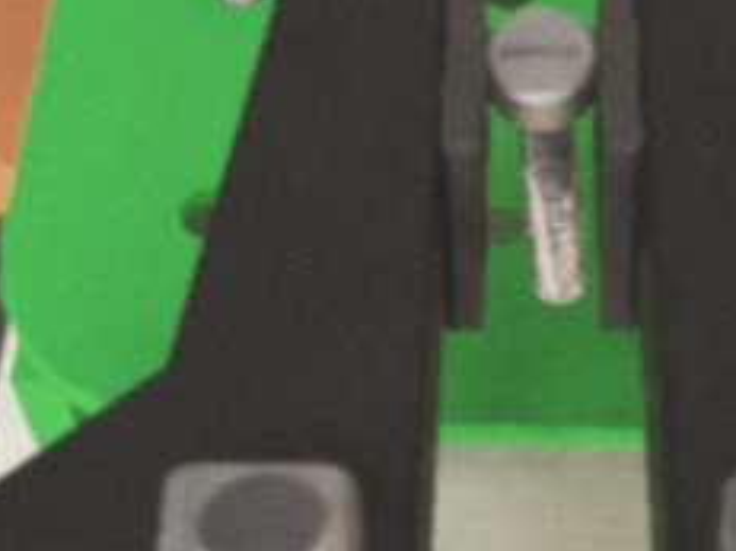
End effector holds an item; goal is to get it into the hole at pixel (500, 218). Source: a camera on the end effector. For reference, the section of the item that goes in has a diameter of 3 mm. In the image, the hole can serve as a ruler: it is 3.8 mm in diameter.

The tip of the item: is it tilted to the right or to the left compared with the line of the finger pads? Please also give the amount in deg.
right, 3°
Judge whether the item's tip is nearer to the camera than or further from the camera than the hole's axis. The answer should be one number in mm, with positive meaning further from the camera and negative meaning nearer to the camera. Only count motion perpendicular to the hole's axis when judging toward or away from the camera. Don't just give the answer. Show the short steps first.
Tip at (559, 281), hole at (500, 218)
Gap along the axis ≈ 7.1 mm
Pushed straight in, it lands at (558, 341)
Its miss has a component of 123.2 px nearer to the camera
Scale that way ≈ 14.5 px/mm
Offset = 123.2 / 14.5 = 8.5 mm
Answer: -8.5
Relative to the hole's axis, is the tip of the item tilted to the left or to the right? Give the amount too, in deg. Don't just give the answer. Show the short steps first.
Tip at (559, 281)
20 mm back along its center line: (542, 82)
If it were straight, that would be at (561, 78)
The difference has a component of 19.0 px to the left
At about 20.1 px/mm, that's 19.0 / 20.1 = 0.9 mm
Its tail end leans asin(0.9 / 20) = 3° that way, so its tip points to the right
Answer: right, 3°
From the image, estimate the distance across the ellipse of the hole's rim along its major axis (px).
61 px
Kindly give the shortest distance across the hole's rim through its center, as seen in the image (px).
53 px
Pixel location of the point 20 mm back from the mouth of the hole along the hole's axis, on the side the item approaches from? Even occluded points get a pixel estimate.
(494, 26)
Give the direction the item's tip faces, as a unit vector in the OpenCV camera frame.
[0.05, 0.64, 0.77]
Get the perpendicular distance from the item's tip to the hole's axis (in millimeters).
9.2 mm
